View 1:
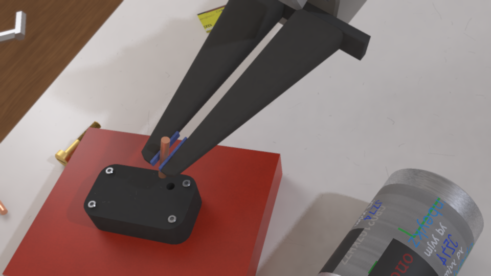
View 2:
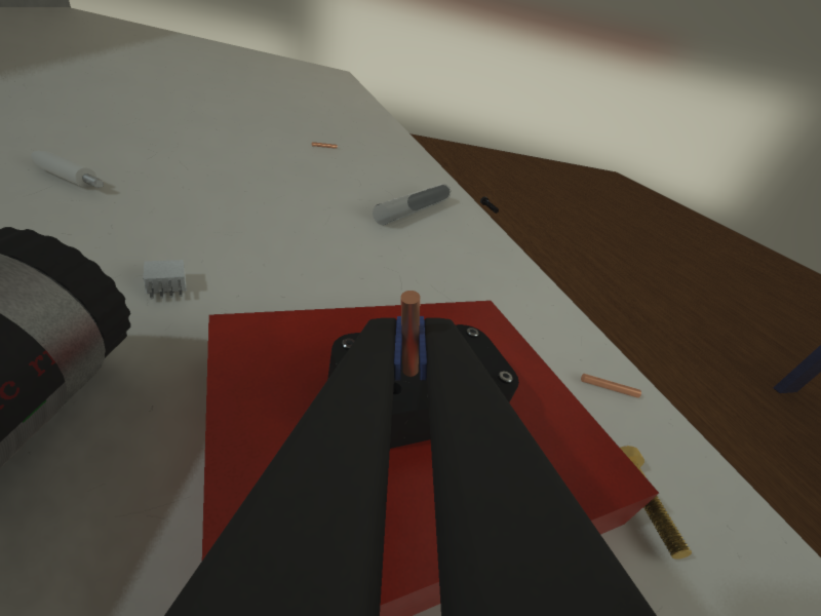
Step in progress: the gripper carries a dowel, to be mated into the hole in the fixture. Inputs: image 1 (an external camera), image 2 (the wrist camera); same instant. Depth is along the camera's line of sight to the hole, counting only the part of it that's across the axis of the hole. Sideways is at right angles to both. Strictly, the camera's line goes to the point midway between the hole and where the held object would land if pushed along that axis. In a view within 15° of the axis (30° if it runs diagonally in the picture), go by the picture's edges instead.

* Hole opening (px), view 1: [170, 186]
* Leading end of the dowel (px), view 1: [162, 175]
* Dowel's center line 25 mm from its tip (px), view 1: [165, 142]
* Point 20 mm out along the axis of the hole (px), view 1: [160, 162]
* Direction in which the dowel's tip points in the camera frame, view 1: [-0.17, 0.65, 0.74]
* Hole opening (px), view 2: [393, 388]
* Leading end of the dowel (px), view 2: [410, 369]
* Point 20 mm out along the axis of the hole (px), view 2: [409, 332]
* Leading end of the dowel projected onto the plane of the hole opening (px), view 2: [404, 389]
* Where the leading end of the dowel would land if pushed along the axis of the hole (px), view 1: [166, 183]
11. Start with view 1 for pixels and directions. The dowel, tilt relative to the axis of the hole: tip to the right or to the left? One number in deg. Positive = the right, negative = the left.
-16
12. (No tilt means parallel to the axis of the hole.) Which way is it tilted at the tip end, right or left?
left
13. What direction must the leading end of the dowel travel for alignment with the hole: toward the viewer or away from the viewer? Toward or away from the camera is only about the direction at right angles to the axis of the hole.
Toward
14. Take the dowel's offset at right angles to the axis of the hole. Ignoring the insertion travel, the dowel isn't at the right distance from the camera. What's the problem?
It's too far from the camera.
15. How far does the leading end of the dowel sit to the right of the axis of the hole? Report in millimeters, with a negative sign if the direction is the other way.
-1.5
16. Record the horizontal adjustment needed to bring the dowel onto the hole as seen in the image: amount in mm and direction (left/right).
1.5 mm right
